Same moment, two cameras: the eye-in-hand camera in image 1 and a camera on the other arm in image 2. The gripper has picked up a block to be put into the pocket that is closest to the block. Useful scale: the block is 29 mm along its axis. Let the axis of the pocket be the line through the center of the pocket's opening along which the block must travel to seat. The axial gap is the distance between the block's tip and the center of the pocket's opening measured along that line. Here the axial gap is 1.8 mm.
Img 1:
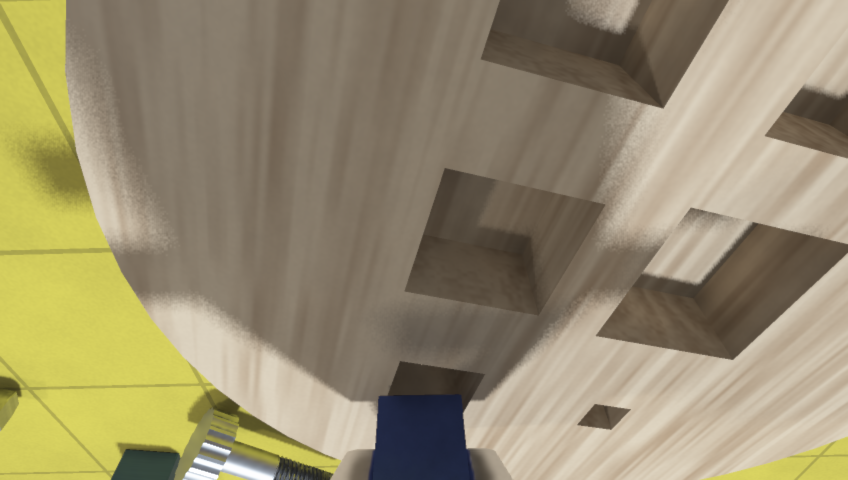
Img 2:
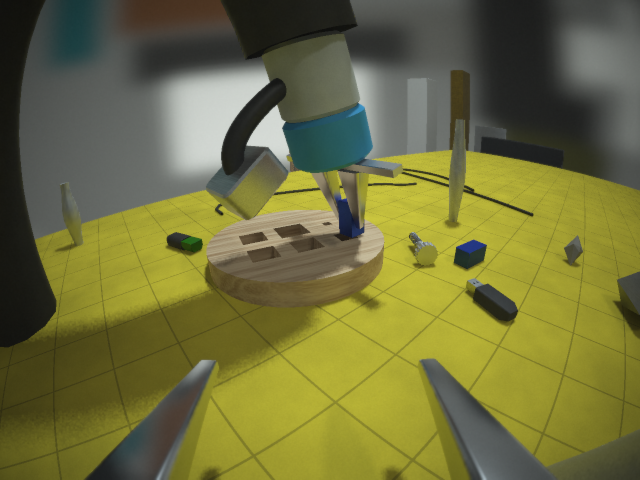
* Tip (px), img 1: (420, 417)
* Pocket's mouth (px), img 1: (431, 392)
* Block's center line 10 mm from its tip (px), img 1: (420, 468)
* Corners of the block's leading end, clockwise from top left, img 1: (381, 395), (458, 394), (455, 436), (385, 438)
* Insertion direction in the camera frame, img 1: [-0.01, -0.62, 0.78]
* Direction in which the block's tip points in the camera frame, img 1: [-0.02, -0.59, 0.80]
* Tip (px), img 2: (351, 233)
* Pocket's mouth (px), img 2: (345, 236)
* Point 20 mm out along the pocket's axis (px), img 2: (345, 213)
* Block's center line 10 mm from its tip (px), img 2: (351, 222)
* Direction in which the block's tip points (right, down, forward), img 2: [0.07, 0.91, 0.40]
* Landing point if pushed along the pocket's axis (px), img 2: (351, 235)
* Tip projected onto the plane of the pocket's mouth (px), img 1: (420, 408)

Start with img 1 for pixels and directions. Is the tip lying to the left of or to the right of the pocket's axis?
Left

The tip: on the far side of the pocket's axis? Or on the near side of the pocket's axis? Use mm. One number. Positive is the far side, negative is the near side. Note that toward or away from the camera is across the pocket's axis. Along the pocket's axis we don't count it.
+5.3

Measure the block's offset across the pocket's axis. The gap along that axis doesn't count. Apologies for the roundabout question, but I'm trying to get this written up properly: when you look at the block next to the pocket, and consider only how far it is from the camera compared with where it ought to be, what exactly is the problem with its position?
It's too far from the camera

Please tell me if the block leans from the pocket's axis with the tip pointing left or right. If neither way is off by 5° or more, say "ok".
ok

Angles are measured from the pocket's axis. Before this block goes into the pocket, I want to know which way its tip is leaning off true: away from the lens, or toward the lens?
Away from the lens

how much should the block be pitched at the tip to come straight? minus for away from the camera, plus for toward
+1.9°

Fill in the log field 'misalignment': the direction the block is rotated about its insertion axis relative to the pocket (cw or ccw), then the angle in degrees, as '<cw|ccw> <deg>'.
ccw 14.6

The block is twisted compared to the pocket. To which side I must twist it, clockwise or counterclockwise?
Clockwise

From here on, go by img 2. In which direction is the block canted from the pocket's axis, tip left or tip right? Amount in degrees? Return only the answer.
1.8° right
